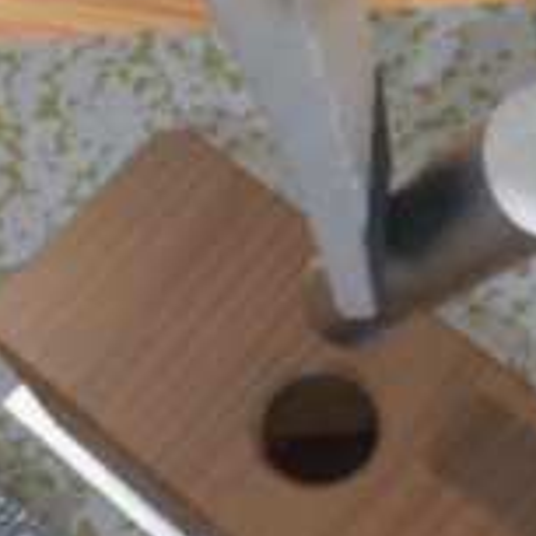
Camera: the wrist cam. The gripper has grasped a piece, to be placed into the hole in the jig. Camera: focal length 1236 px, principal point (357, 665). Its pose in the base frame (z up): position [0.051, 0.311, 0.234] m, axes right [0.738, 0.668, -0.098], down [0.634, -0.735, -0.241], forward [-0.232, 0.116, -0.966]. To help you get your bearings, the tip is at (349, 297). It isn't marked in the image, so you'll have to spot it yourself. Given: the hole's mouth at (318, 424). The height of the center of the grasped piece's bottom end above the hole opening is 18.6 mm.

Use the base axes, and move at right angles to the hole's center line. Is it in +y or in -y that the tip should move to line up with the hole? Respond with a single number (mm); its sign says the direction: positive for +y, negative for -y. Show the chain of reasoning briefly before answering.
Move right ≈ -9.9 mm, along [0.58, 0.82, 0.00]
Move away from the camera ≈ -11.0 mm, along [-0.82, 0.58, 0.00]
y: -9.9 × 0.82 + -11.0 × 0.58 = -14.5 mm
Final answer: -14.5
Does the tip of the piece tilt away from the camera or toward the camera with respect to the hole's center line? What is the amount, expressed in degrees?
Away, 23°
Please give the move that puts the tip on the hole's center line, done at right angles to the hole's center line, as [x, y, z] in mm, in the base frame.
[3.3, -14.4, 0.0]
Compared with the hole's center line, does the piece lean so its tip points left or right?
Left
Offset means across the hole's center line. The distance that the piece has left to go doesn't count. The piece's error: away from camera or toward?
Away from the camera.
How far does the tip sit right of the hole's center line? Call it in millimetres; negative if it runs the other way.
+9.9
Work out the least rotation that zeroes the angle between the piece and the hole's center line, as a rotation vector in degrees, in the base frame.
[5, -30, 0]
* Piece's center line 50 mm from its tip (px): (490, 202)
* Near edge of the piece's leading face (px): (354, 349)
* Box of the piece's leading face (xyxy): [300, 244, 397, 349]
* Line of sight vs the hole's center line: 26°
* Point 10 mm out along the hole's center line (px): (310, 398)
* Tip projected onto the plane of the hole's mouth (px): (360, 354)
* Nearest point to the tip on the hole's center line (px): (303, 373)
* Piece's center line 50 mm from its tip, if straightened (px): (306, 76)
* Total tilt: 31°
